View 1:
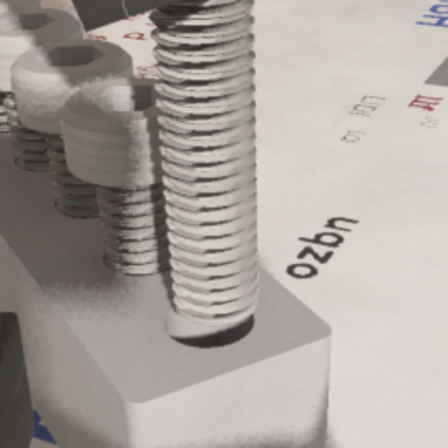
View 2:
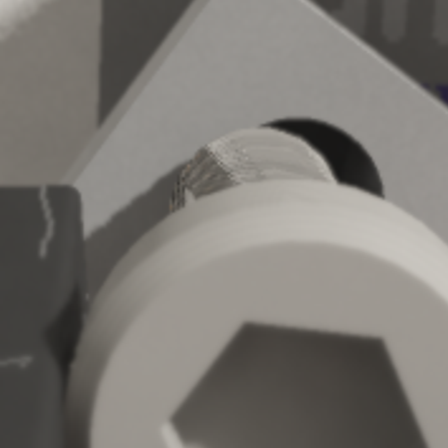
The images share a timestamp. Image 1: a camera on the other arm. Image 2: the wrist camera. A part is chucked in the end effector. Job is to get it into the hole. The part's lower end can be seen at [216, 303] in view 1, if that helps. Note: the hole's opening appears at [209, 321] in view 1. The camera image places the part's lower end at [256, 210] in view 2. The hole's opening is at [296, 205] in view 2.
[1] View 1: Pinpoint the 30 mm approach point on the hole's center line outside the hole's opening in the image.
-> [200, 165]
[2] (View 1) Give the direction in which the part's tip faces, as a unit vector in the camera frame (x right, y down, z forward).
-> [0.04, 0.78, 0.63]
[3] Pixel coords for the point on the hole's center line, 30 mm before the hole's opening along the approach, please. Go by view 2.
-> [312, 263]
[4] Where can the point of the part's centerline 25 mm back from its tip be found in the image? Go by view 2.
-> [264, 258]
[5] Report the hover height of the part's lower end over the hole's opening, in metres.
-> 0.002
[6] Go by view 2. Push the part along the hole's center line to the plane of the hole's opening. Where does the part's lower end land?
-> [256, 208]
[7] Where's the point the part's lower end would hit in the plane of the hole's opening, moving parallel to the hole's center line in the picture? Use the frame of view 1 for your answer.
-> [216, 310]
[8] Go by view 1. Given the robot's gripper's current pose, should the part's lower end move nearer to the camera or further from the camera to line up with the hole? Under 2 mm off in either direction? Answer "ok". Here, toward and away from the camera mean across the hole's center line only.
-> Nearer
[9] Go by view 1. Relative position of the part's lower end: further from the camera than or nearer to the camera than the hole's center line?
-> Further
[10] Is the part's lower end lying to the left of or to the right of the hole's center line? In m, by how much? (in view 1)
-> 0.001 m right
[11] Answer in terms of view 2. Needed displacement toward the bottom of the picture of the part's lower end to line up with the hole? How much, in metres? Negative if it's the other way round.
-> 0.000
